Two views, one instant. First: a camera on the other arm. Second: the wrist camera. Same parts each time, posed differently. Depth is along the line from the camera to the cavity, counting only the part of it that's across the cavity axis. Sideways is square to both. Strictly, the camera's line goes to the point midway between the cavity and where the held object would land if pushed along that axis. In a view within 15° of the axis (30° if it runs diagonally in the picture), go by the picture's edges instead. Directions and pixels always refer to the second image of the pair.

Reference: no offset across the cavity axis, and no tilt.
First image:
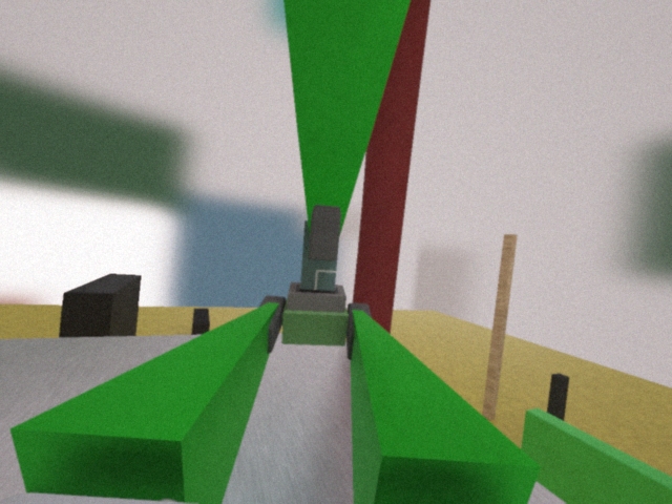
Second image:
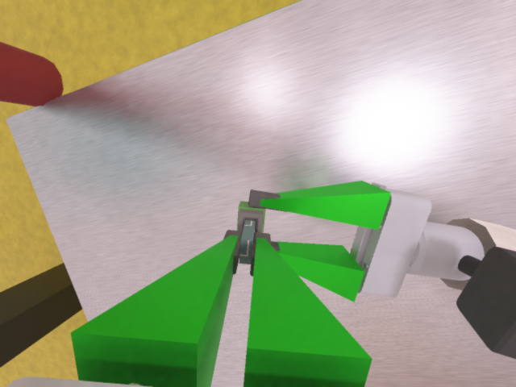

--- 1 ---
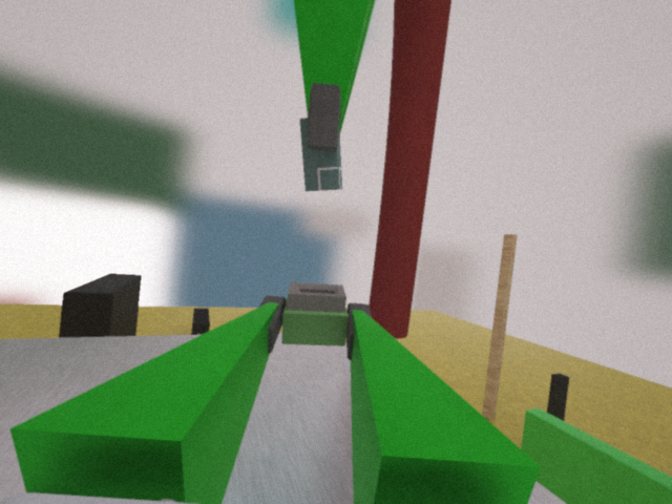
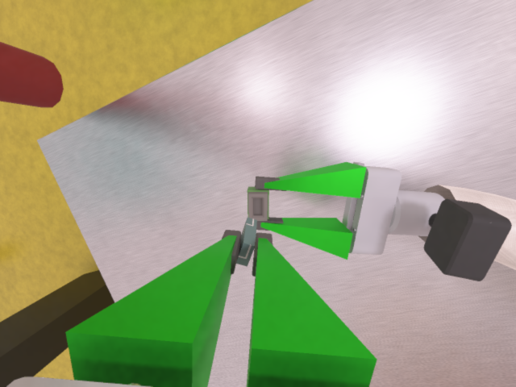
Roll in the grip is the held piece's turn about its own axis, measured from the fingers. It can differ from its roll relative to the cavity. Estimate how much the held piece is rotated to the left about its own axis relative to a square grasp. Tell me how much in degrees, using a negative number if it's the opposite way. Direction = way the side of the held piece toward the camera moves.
-14
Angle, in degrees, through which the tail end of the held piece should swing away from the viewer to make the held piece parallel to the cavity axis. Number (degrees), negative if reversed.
-8

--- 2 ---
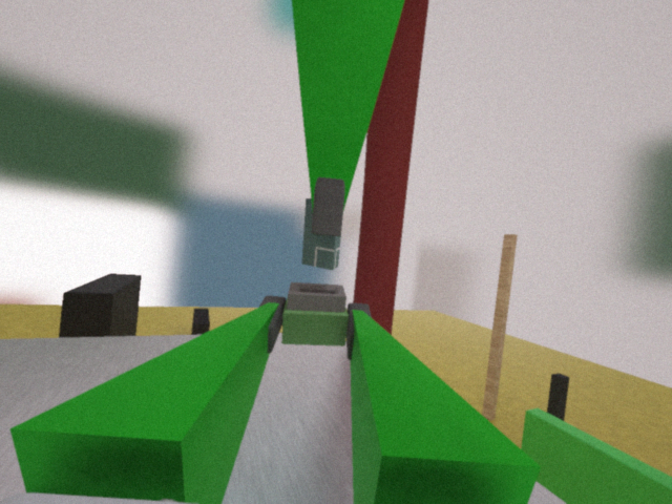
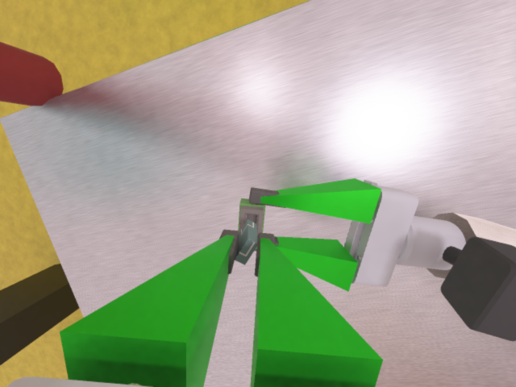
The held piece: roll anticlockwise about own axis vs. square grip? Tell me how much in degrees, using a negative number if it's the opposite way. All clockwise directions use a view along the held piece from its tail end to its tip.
-26
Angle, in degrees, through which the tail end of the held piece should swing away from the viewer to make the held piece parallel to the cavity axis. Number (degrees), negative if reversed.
0

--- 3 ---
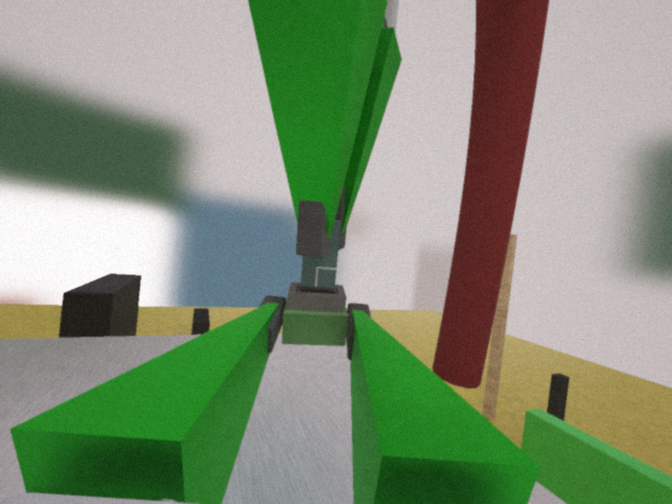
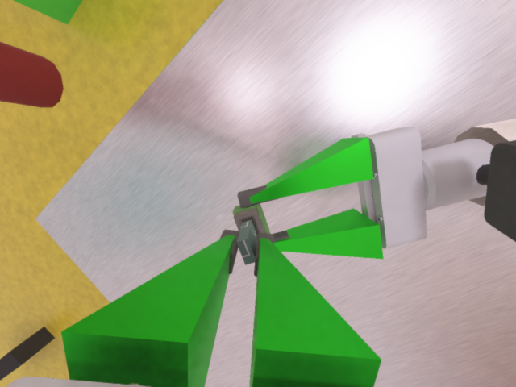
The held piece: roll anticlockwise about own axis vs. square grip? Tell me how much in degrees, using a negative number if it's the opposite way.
24
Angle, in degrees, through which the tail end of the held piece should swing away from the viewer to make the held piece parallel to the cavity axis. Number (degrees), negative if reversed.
0

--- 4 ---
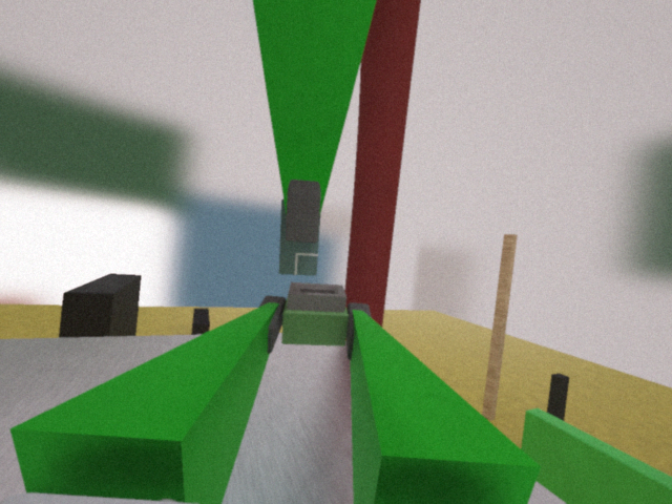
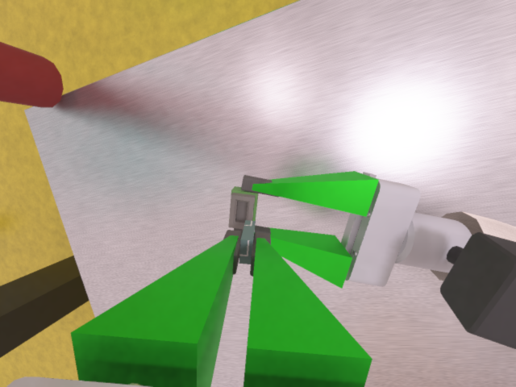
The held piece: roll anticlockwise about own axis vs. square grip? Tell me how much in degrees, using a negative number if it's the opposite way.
0
